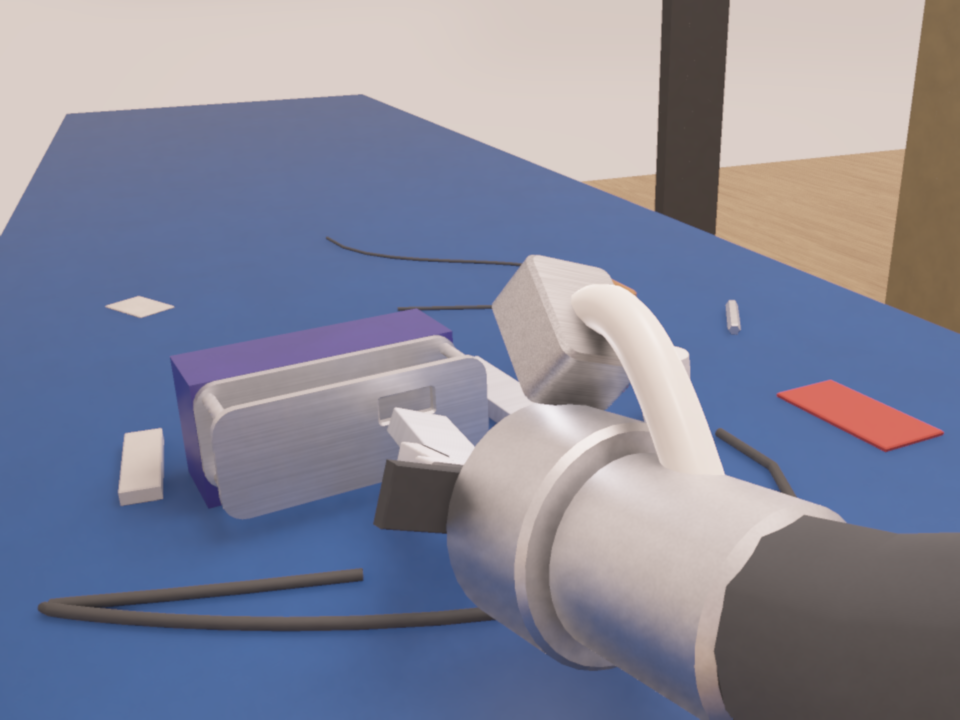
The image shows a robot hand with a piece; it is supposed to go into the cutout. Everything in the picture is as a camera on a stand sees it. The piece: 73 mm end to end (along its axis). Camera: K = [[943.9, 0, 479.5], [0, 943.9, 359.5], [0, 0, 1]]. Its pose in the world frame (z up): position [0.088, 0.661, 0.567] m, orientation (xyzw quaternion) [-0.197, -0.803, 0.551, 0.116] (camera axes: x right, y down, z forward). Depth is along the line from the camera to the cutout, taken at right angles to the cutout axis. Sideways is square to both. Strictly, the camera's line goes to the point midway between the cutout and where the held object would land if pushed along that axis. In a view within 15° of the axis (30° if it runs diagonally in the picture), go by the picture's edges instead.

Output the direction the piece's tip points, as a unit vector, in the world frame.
[-0.06, -1.00, 0.00]
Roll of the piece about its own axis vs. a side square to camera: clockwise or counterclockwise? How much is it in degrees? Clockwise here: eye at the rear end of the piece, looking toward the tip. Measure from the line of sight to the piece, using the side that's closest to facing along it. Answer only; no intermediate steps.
35 degrees counterclockwise
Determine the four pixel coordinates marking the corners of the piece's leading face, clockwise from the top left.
(394, 408), (443, 417), (437, 437), (388, 428)
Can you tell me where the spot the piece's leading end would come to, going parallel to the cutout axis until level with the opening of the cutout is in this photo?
(407, 415)
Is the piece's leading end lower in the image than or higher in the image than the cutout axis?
Lower
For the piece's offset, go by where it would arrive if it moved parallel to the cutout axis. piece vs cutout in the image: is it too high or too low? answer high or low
low
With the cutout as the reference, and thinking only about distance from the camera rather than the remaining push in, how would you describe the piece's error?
Further from the camera than the target
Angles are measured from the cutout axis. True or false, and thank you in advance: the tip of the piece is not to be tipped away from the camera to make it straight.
True
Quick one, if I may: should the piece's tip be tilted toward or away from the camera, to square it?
Toward
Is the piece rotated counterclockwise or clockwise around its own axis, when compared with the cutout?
Clockwise
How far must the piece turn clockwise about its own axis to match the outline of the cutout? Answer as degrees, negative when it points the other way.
-22
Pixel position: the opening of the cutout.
(407, 405)
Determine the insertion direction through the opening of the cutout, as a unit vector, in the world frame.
[0.03, -1.00, 0.00]
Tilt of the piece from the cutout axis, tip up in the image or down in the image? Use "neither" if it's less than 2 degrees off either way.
Up
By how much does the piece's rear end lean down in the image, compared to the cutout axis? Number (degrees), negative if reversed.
4
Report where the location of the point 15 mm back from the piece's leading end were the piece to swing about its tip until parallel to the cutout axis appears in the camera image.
(433, 437)
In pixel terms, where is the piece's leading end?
(416, 423)
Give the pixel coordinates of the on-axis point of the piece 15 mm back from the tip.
(429, 438)
